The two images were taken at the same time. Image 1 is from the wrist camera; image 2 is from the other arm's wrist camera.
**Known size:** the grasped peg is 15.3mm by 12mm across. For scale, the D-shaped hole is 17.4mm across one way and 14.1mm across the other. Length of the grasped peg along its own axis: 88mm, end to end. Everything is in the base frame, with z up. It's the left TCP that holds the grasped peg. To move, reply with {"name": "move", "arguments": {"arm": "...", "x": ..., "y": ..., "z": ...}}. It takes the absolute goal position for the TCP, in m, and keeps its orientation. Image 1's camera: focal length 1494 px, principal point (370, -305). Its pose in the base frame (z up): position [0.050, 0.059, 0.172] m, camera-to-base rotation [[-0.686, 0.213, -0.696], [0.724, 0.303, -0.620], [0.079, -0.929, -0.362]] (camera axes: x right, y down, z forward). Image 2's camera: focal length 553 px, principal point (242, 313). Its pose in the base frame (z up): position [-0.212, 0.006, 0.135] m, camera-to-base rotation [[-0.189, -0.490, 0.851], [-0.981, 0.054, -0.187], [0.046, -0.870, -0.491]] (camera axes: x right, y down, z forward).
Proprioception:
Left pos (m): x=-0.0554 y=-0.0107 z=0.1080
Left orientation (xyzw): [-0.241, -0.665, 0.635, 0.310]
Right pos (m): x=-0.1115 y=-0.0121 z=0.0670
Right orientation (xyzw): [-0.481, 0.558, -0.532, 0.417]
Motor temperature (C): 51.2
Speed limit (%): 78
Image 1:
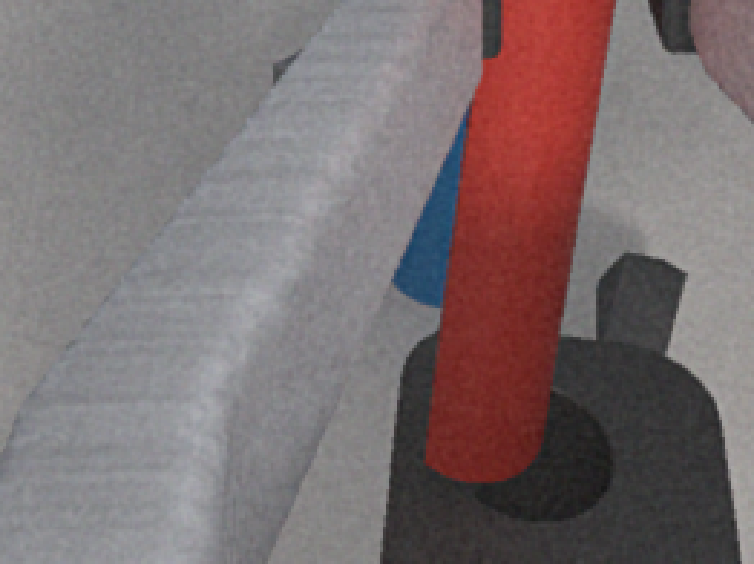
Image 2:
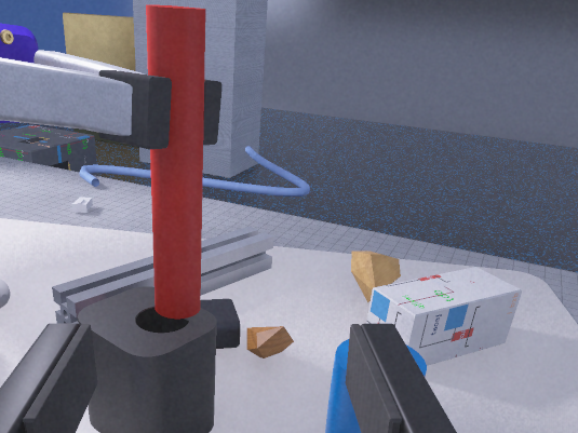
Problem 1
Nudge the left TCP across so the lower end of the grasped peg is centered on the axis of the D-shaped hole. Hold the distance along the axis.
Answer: {"name": "move", "arguments": {"arm": "left", "x": -0.0591, "y": -0.0054, "z": 0.1080}}
